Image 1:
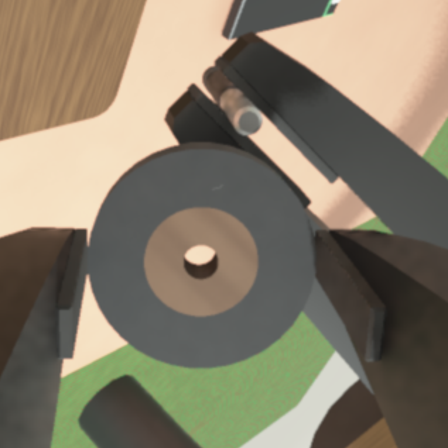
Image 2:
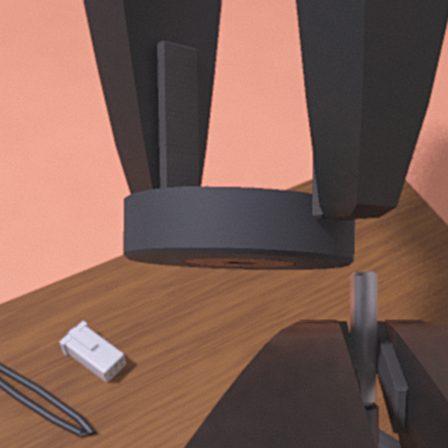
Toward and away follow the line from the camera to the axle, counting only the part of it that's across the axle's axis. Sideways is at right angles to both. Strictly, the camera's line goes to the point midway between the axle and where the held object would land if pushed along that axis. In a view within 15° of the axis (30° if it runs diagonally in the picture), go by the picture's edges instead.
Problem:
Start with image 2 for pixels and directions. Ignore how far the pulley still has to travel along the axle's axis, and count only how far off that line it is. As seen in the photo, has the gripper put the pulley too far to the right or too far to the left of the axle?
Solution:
It has put it too far to the left.

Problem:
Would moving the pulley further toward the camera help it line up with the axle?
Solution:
No

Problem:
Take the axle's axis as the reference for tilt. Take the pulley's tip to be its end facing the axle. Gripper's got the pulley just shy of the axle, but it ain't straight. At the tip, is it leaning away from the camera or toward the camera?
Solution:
Toward
